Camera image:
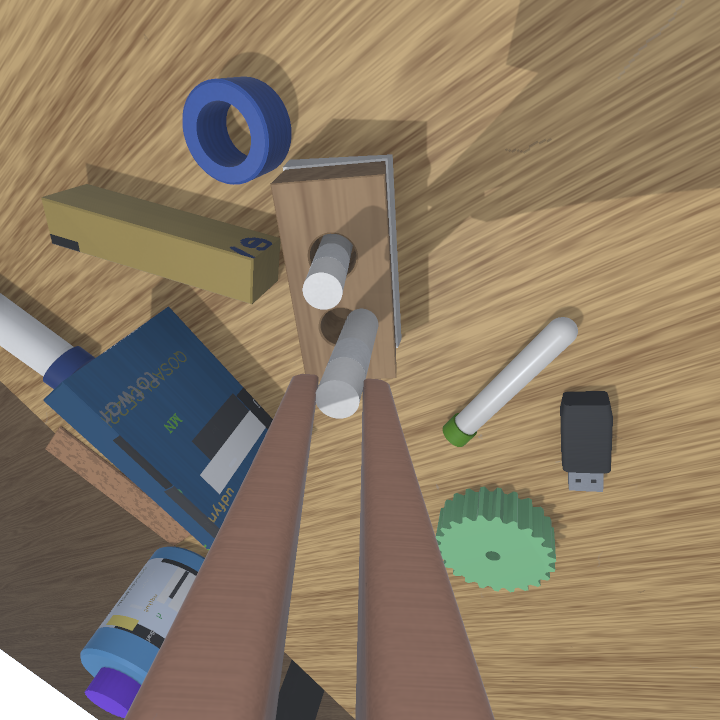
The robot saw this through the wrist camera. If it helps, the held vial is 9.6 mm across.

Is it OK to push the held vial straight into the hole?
No. Tilt the held vial's rear end 5° right and 4° to the far side, pivoting on its tip. Shift the held vial 6.0 mm left and 5.3 mm to the far side. Then guide it straight in.

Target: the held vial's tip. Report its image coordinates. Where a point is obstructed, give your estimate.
(362, 322)

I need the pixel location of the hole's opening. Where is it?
(341, 328)

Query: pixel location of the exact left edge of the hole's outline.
(320, 324)

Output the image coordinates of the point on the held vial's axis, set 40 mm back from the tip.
(339, 393)

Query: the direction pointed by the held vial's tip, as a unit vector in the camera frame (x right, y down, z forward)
[0.13, -0.45, 0.88]

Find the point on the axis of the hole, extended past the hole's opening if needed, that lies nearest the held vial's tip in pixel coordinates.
(340, 335)

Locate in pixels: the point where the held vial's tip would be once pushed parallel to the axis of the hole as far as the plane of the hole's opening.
(363, 315)
